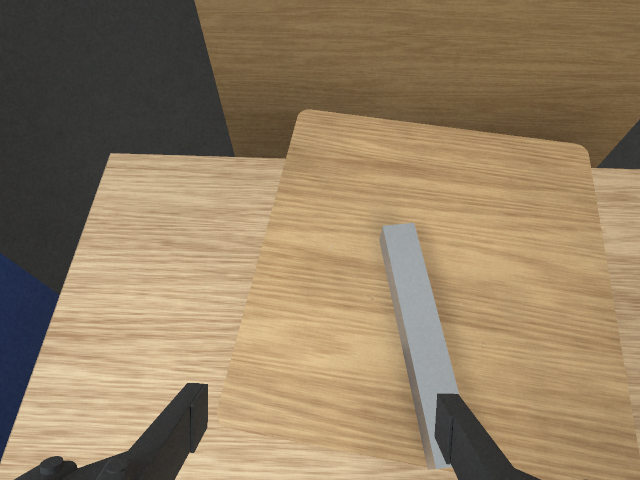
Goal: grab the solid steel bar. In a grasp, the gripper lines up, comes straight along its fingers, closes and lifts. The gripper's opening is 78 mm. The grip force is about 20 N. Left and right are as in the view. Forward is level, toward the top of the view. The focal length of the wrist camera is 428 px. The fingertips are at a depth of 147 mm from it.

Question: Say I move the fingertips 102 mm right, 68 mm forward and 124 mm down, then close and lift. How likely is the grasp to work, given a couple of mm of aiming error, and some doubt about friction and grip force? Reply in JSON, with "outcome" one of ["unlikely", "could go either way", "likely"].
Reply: {"outcome": "unlikely"}

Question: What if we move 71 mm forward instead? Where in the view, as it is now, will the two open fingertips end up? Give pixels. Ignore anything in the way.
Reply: (229, 227) and (413, 233)

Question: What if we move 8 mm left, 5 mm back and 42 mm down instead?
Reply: (209, 432) and (393, 440)
